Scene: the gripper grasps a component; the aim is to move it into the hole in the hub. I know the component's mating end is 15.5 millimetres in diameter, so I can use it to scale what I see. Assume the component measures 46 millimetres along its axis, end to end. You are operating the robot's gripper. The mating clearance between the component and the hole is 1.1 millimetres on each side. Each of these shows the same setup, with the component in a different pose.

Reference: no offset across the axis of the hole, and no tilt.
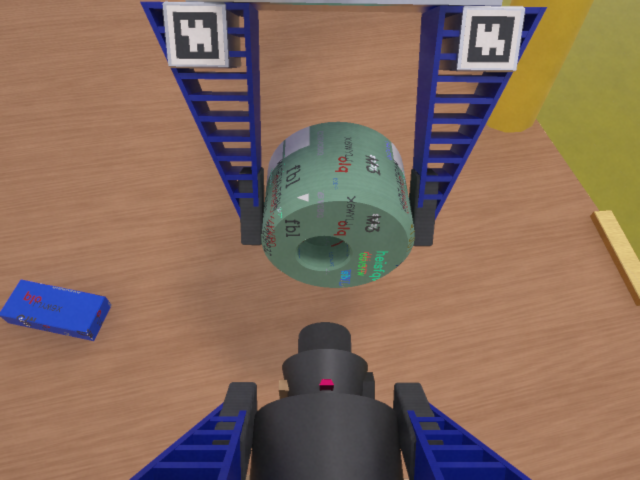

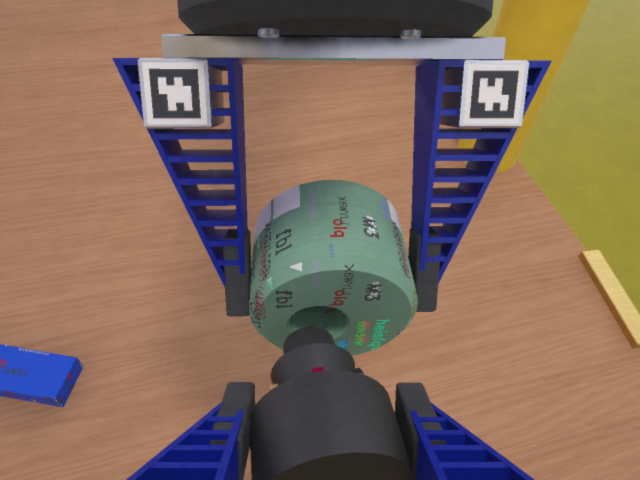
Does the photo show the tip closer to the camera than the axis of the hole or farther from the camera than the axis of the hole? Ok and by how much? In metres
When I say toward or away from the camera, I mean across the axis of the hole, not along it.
0.003 m farther

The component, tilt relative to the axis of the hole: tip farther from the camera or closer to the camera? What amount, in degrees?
10° farther
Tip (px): (308, 343)
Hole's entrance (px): (318, 324)
